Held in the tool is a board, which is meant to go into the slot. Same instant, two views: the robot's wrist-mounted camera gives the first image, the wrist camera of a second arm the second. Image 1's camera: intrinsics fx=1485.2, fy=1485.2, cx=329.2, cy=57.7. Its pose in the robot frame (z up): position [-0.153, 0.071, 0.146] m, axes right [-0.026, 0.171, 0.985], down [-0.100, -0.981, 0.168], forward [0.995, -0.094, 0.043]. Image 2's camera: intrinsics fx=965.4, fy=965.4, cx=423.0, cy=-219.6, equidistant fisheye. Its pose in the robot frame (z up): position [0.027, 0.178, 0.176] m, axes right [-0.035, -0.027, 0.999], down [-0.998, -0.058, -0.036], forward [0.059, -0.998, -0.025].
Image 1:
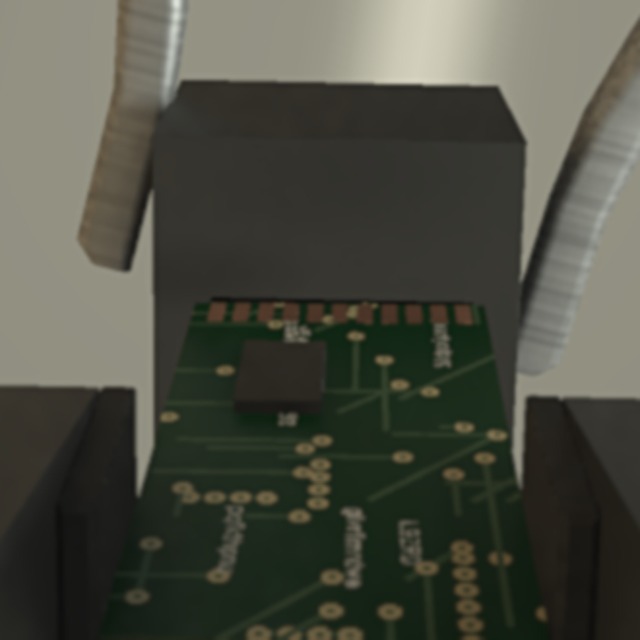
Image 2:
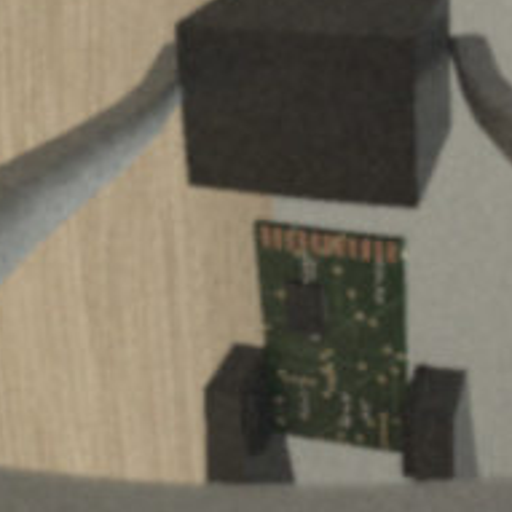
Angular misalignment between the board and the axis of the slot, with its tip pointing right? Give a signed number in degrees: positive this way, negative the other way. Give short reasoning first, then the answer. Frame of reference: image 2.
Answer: Tip at (327,230)
30 mm back along its center line: (336,377)
If it were straight, that would be at (337,382)
The difference has a component of 0.7 px left
At about 6.09 px/mm, that's 0.7 / 6.09 = 0.1 mm
Its rear end leans asin(0.1 / 30) = 0° that way
Answer: 0
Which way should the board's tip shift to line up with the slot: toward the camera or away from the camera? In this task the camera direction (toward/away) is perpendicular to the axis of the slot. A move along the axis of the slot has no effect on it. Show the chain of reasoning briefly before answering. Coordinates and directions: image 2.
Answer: Image 2: tip at (327,230), slot at (331,154)
Image 1: tip at (339,311), slot at (339,309)
Let g be the gap along the axis, d the offset away from image 2's camera, and s the offset to the right in image 2
s ≈ -1.2 mm
In image 2 it looks 11.8 mm out along the axis: 0.91 g - 0.41 d = 11.8
In image 1 it looks 0.2 mm out along the axis: 0.35 g + 0.89 d + 0.28 s = 0.2
Solving: g = 11.2 mm, d = -3.8 mm
Answer: Away
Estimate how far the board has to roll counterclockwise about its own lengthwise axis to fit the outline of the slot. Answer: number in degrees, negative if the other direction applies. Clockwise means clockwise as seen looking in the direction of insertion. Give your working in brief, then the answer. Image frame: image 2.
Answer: Across its tip, its midline runs from (254,220) to (404,238)
Matched to the slot, that would run from (253,220) to (405,238)
So it's rolled about 1° counterclockwise
Answer: -1
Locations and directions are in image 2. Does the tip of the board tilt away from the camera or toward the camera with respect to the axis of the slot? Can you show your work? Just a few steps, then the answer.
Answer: Tip at (327,230)
30 mm back along its center line: (336,377)
If it were straight, that would be at (337,382)
The difference has a component of 4.6 px away from the camera
At about 3.47 px/mm, that's 4.6 / 3.47 = 1.3 mm
Its rear end leans asin(1.3 / 30) = 2° that way, so its tip points toward the camera
Answer: Toward
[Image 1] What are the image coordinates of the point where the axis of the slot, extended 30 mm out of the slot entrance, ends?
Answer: (339,459)
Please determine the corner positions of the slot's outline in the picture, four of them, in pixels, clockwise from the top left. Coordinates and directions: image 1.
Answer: (206,296), (473,302), (472,322), (206,316)
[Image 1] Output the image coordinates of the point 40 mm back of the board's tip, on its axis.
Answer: (325,590)
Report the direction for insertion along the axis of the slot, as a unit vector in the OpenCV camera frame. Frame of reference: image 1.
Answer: [0.01, -0.19, 0.98]
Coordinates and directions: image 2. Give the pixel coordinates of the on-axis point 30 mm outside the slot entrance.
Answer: (340,316)
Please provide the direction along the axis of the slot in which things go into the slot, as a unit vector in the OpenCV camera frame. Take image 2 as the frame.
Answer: [-0.02, -1.00, -0.03]
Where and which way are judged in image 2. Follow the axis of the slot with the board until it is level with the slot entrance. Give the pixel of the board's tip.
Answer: (324,165)
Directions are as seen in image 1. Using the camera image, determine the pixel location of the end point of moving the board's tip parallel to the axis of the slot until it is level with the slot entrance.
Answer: (339,267)
